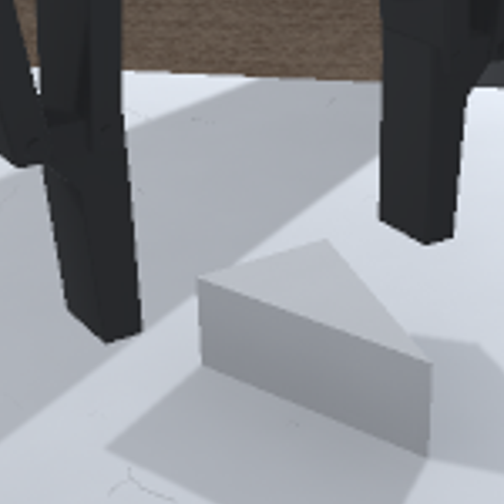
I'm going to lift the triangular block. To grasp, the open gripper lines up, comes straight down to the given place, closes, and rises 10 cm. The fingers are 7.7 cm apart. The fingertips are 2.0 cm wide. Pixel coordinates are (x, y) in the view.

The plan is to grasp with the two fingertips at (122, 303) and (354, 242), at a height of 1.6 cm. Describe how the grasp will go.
The fingers miss it, and close on air.
